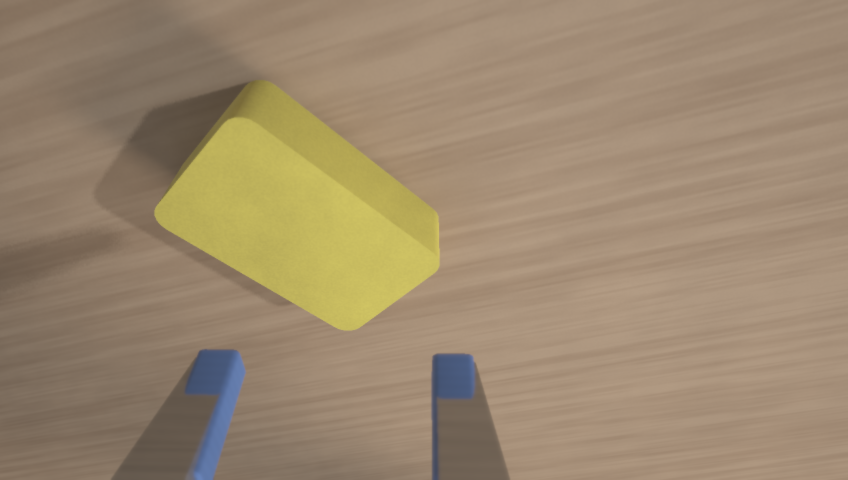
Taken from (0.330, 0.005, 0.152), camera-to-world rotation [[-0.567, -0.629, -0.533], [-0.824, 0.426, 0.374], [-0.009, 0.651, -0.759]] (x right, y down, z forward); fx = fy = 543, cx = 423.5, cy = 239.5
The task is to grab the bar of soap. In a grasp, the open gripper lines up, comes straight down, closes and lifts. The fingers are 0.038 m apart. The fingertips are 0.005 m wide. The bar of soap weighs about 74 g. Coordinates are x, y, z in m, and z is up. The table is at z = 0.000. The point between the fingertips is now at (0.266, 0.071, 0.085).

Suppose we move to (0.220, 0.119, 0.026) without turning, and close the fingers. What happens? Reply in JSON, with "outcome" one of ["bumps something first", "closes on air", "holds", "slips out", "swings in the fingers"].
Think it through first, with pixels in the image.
Open fingertips: (286, 336) and (391, 337)
Their height above the table: 0.026 m
Way in: clear.
Between the pads: nothing. They close 0.003 m short of it.
Answer: {"outcome": "closes on air"}
